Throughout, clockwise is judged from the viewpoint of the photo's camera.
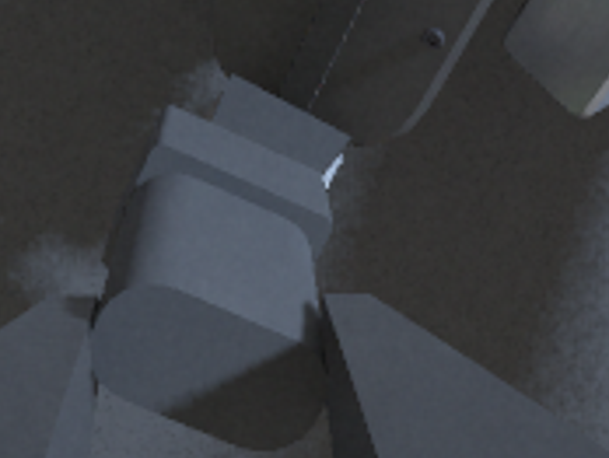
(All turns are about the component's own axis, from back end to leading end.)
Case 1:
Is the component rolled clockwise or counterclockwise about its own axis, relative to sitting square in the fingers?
Clockwise
